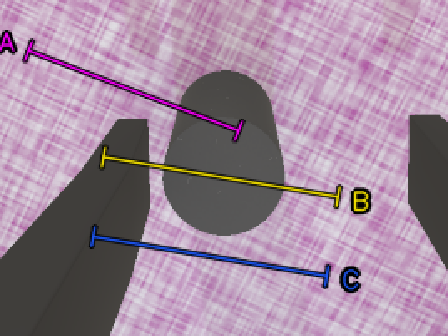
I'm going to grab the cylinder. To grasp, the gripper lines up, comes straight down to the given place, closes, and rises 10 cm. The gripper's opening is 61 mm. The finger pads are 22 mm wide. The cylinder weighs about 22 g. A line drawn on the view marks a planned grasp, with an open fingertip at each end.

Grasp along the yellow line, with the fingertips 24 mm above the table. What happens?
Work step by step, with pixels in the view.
Open fingertips: [103, 157] and [337, 196]
Way in: clear.
The fingers overlap it by 15 mm from their tips.
Width at the pads: 27 mm
Once gripped, the pads press on it head-on.
Weight: about 22 g
Center of mass: [224, 143], 6 mm horizontally from the middle of where it's gripped
The pads can hold that.
Answer: It's held firmly, and lifts cleanly.
